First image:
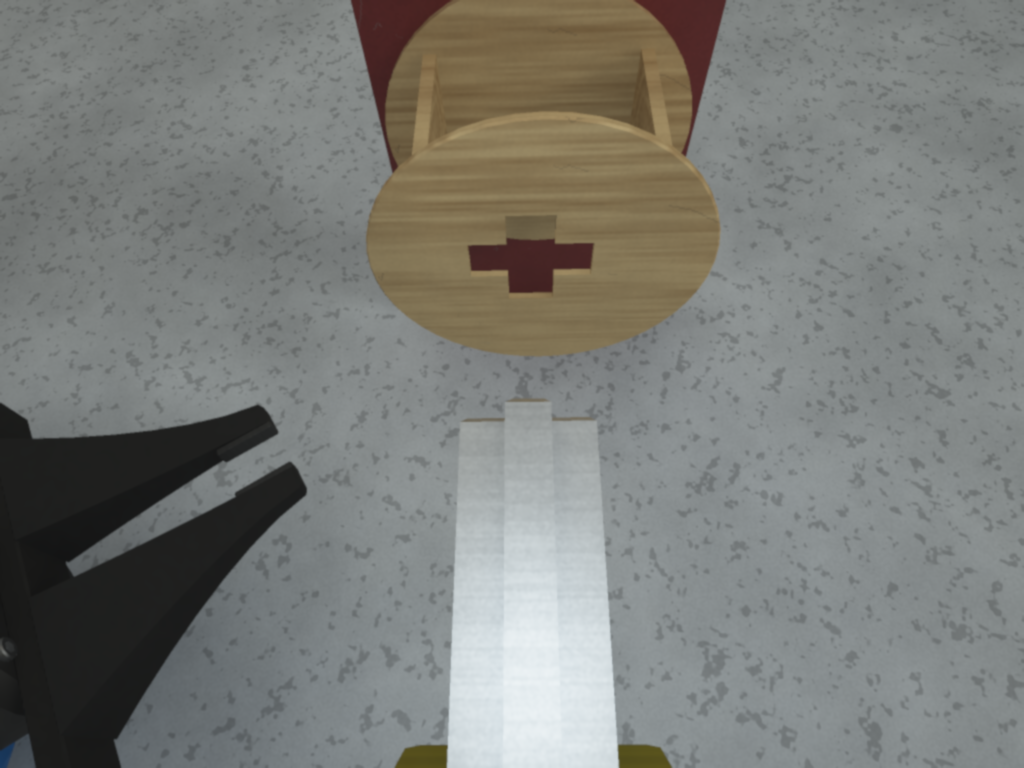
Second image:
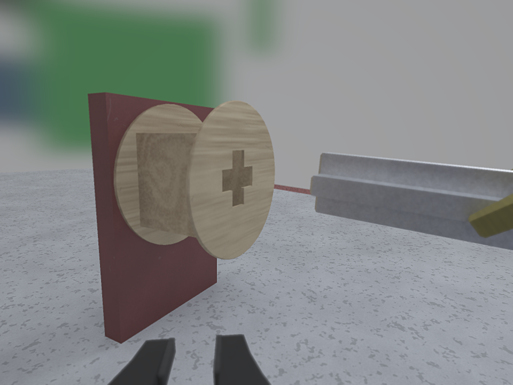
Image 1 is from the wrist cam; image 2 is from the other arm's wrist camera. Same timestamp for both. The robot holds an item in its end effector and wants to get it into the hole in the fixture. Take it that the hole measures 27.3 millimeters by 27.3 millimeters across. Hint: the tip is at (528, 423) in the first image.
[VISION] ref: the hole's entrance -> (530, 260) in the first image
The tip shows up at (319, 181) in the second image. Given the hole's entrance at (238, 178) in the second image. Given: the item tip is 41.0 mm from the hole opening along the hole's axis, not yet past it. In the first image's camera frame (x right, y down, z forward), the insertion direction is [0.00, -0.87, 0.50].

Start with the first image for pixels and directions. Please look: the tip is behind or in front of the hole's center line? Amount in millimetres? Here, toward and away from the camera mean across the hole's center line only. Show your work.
The first image: tip at (528, 423), hole at (530, 260)
The second image: tip at (319, 181), hole at (238, 178)
Let g be the gap along the axis, d the offset away from the first image's camera, and s the offset to the right in the first image
s ≈ -1.1 mm
In the first image it looks 30.0 mm out along the axis: 0.76 g + 0.65 d = 30.0
In the second image it looks -1.6 mm across the axis (down is positive): 0.99 d - 0.15 s = -1.6
Solving: g = 41.0 mm, d = -1.8 mm
Answer: 1.8 mm in front
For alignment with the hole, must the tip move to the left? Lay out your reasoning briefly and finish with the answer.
Tip at (528, 423), hole at (530, 260)
Gap along the axis ≈ 41.0 mm
Pushed straight in, it lands at (525, 255)
Its miss has a component of 5.0 px to the left
Scale that way ≈ 4.54 px/mm
Offset = 5.0 / 4.54 = 1.1 mm
Answer: No
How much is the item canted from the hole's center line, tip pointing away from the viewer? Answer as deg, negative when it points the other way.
-4
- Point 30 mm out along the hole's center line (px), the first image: (533, 377)
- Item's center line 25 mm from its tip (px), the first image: (530, 559)
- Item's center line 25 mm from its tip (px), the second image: (381, 190)
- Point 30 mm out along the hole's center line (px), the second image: (295, 183)
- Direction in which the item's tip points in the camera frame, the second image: [-0.87, -0.16, 0.47]
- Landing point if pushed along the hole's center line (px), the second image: (237, 175)
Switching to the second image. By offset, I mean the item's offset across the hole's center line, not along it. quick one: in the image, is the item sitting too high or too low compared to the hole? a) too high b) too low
a
